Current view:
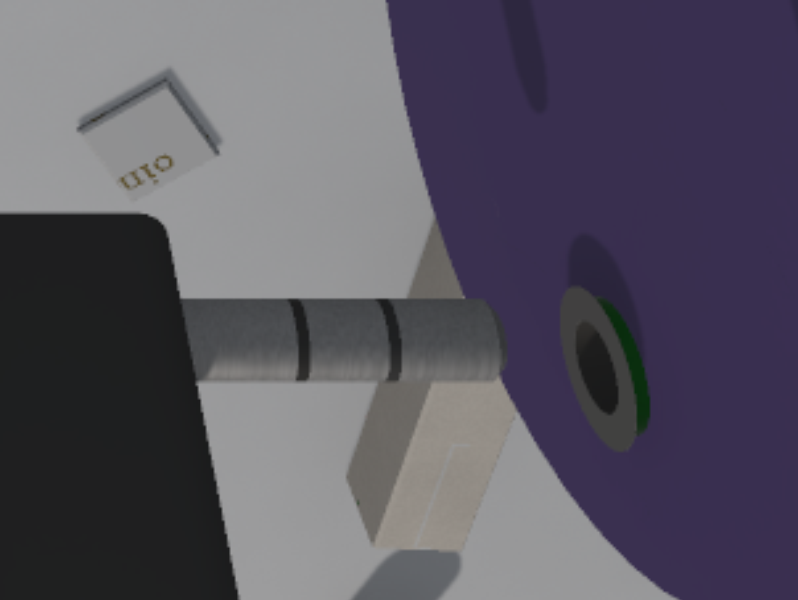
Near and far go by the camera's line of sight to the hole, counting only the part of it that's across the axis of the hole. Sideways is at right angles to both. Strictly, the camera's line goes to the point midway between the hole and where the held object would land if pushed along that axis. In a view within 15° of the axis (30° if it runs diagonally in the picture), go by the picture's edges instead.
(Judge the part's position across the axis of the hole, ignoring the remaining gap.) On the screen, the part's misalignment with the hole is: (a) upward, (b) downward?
(a) upward
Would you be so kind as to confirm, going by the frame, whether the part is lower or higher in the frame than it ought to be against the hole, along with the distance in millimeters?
Higher, 3 mm
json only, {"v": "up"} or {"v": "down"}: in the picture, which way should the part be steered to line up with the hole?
{"v": "down"}
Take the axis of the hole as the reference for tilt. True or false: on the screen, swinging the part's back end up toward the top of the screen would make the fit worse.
True
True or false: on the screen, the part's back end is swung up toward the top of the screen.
True
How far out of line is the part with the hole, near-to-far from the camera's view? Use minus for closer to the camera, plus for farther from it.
+3 mm
